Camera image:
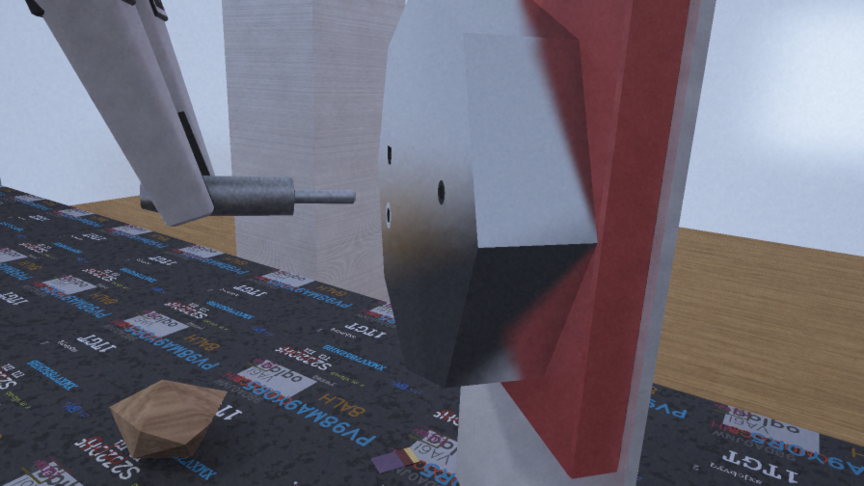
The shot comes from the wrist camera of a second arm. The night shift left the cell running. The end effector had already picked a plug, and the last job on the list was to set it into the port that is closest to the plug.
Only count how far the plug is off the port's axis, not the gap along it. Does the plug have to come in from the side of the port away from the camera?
Yes
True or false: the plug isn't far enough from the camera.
False
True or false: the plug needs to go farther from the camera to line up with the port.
False
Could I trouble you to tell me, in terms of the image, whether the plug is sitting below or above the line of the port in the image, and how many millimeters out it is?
Below, 1.0 mm
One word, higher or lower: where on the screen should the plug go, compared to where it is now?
higher
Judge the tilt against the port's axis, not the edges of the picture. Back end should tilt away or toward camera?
away
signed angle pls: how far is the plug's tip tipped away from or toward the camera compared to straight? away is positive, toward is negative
+5°
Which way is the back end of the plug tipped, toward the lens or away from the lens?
Toward the lens
